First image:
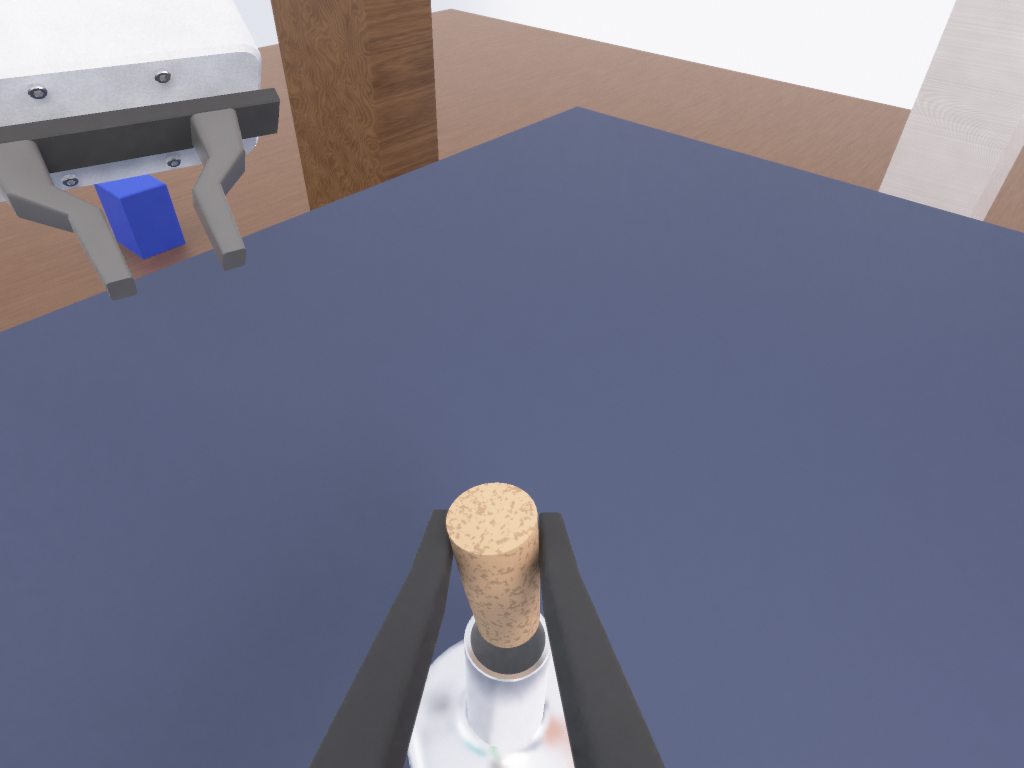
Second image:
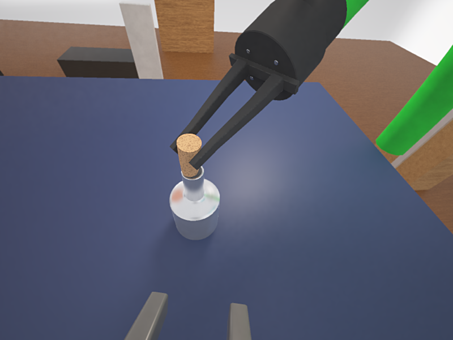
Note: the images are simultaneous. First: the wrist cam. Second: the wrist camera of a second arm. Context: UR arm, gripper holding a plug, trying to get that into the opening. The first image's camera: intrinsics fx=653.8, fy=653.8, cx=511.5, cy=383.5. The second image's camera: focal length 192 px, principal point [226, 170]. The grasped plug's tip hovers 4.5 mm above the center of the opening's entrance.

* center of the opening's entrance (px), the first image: [508, 637]
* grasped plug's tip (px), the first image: [508, 618]
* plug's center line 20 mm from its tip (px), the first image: [501, 577]
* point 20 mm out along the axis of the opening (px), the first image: [509, 599]
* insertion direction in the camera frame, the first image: [-0.02, 0.76, 0.65]
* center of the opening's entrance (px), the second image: [192, 170]
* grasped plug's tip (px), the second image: [189, 169]
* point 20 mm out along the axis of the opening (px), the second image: [191, 158]
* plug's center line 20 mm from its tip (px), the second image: [189, 159]
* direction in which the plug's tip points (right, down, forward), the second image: [-0.14, 0.56, 0.82]
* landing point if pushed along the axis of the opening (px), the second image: [190, 172]
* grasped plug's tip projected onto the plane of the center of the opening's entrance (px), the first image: [508, 626]
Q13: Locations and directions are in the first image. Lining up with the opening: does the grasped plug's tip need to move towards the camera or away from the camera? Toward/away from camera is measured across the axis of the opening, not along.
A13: towards
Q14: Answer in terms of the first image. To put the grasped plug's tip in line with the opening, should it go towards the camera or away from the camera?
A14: towards
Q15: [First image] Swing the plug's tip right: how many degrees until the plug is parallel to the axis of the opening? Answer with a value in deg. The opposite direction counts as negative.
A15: -6
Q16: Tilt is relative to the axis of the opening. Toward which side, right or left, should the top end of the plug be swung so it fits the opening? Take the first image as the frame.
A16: right
